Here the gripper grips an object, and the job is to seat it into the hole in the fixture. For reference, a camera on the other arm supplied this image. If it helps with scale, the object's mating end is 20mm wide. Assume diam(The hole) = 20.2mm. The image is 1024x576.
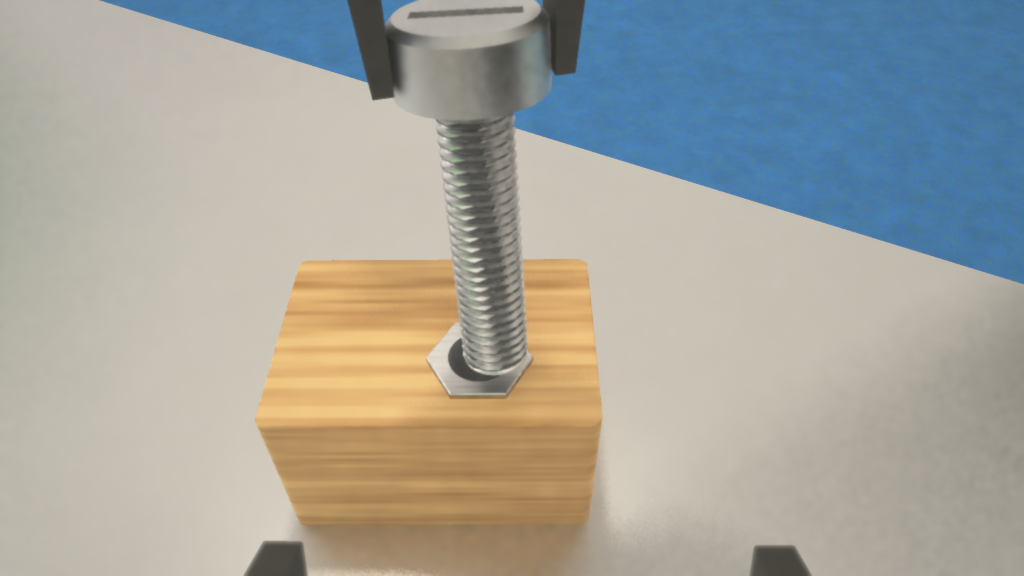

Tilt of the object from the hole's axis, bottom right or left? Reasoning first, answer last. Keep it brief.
Bottom at (495, 355)
50 mm back along its center line: (483, 213)
If it were straight, that would be at (491, 232)
The difference has a component of 7.1 px left
At about 3.81 px/mm, that's 7.1 / 3.81 = 1.9 mm
Its upper end leans asin(1.9 / 50) = 2° that way, so its bottom points right
So: right
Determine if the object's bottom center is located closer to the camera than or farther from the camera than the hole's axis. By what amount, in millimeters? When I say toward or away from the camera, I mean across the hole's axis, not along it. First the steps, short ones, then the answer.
Bottom at (495, 355), hole at (479, 356)
Gap along the axis ≈ 7.9 mm
Pushed straight in, it lands at (496, 371)
Its miss has a component of 15.6 px closer to the camera
Scale that way ≈ 2.48 px/mm
Offset = 15.6 / 2.48 = 6.3 mm
So: closer, 6.3 mm
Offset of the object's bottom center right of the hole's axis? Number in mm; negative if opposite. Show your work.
Bottom at (495, 355), hole at (479, 356)
Gap along the axis ≈ 7.9 mm
Pushed straight in, it lands at (496, 371)
Its miss has a component of 16.3 px right
Scale that way ≈ 3.17 px/mm
Offset = 16.3 / 3.17 = 5.1 mm
So: +5.1
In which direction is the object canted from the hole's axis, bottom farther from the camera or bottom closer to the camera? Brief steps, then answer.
If it were straight, the object would be seen about 39° from end-on
It's seen about 49° from end-on
Its upper end leans 49 - 39 = 10° farther from the camera, so its bottom points closer to the camera
So: closer
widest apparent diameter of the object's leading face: 59 px
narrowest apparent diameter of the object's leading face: 39 px
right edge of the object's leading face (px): (525, 352)
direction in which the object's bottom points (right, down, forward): [0.05, 0.81, 0.59]
